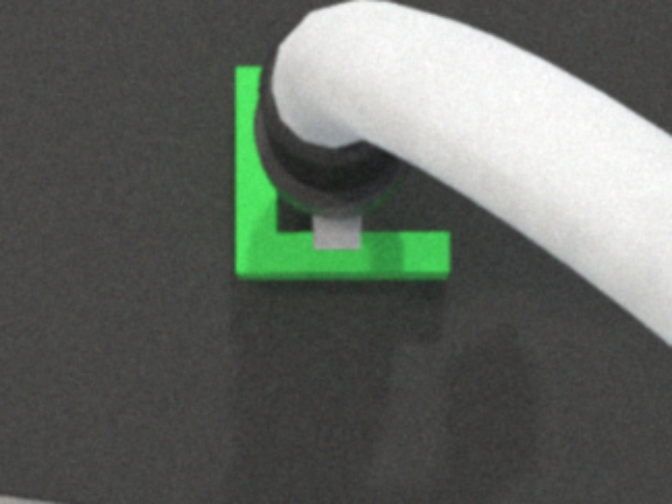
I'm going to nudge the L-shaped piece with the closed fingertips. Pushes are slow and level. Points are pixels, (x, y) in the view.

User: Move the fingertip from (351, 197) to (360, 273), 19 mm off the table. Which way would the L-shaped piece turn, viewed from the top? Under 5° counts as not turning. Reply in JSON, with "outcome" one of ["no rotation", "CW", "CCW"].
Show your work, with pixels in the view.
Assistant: In the view, it goes mostly down.
The center of mass is at (305, 212).
The push's line passes right of the center of mass.
Pushing down, right of the center of mass, turns it clockwise.
Answer: {"outcome": "CW"}
